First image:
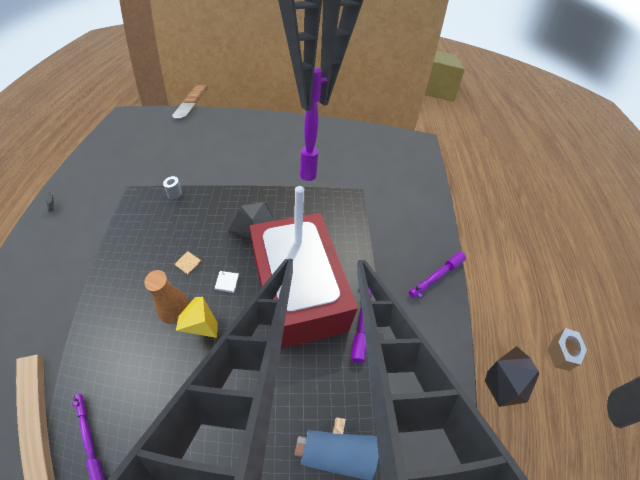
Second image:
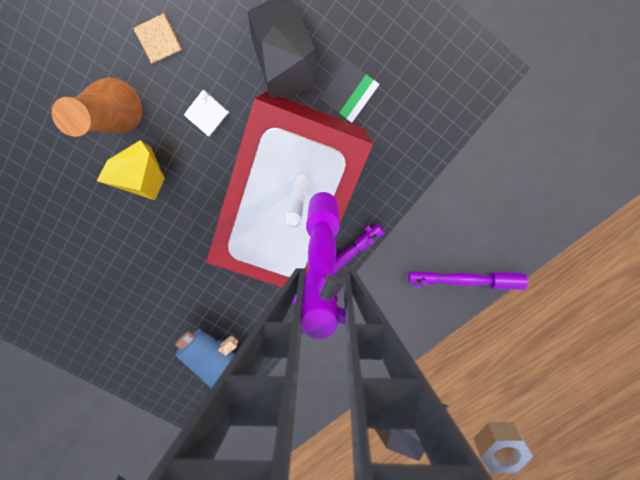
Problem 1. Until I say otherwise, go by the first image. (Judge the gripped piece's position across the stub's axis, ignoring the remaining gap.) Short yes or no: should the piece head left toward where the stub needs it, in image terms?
Yes
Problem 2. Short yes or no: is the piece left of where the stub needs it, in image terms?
No
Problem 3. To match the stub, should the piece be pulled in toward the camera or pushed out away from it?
Pulled in
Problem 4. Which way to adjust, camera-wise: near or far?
Near.
